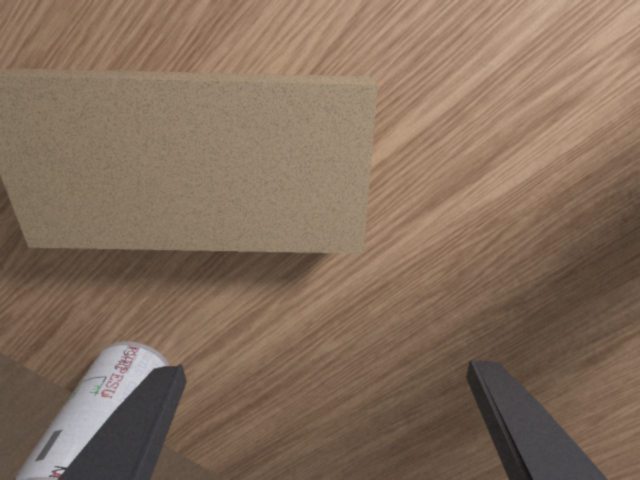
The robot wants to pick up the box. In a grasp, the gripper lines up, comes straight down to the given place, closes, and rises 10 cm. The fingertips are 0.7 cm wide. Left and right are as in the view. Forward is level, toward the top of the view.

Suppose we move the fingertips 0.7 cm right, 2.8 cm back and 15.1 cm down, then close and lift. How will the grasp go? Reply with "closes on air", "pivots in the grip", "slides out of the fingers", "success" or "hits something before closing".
hits something before closing

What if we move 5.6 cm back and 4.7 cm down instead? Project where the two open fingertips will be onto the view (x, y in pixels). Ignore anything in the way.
[234, 380] and [413, 377]

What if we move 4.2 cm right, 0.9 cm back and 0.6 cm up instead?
[323, 409] and [609, 404]

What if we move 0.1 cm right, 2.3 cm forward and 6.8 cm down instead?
[227, 211] and [427, 208]

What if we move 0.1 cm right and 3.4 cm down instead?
[214, 302] and [439, 298]
